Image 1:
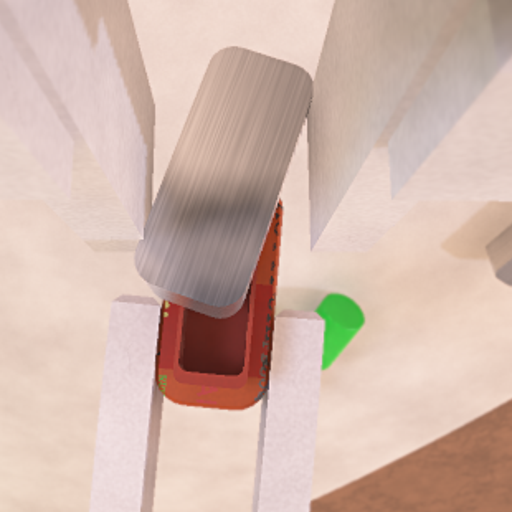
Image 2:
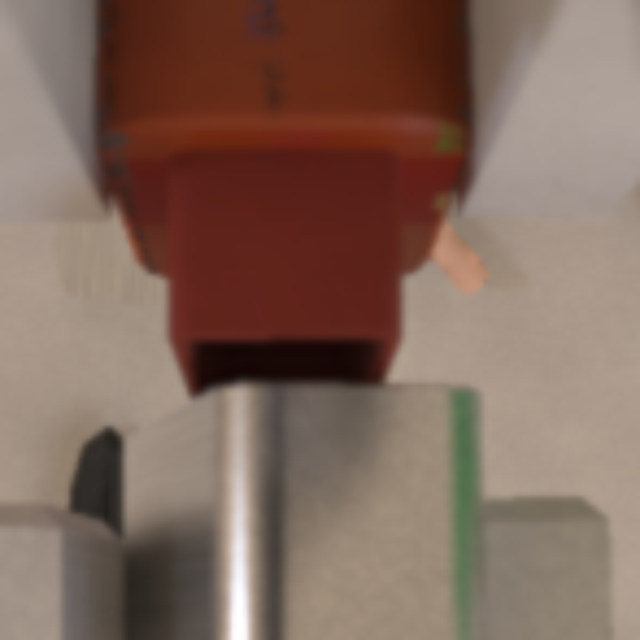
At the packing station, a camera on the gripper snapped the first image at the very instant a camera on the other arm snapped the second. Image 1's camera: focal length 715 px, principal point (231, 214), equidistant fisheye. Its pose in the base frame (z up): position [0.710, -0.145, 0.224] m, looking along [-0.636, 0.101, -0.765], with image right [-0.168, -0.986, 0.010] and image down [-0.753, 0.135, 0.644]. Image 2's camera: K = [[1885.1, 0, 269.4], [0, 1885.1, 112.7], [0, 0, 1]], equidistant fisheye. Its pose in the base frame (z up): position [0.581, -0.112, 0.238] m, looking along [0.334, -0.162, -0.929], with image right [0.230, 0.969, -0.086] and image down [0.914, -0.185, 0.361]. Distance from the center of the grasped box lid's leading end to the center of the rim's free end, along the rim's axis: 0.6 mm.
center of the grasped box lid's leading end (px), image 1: (227, 200)
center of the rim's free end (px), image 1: (219, 282)
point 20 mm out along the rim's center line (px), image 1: (216, 262)
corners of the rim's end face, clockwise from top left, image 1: (193, 179), (264, 186), (246, 389), (171, 382)
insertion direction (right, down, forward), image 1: [0.00, 0.23, 0.97]
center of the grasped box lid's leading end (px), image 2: (284, 416)
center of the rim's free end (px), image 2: (284, 377)
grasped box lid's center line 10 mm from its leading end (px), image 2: (284, 572)
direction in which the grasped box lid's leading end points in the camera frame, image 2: [0.00, -0.97, 0.26]
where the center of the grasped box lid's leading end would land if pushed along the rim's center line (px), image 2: (284, 406)
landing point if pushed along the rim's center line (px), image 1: (227, 201)
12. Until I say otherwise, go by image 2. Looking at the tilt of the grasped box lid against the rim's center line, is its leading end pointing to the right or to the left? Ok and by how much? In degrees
0 degrees
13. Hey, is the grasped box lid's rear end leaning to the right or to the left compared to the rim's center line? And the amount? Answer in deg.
0 degrees
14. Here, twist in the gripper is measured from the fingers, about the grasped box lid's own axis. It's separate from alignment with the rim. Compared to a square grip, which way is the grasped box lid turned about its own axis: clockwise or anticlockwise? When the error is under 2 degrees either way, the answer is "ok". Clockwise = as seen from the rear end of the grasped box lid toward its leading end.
clockwise
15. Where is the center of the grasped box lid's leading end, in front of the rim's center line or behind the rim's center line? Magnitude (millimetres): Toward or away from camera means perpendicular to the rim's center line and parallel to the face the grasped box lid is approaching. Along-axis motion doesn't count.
13.3 mm behind
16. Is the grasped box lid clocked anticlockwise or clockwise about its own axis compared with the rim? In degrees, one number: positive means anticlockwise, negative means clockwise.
-14
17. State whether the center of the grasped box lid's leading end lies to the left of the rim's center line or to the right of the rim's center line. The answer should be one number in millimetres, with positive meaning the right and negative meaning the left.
0.0
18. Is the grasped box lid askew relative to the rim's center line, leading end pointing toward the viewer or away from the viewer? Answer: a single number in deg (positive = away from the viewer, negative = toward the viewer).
-1
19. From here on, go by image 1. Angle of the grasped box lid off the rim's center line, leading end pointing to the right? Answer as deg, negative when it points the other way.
0
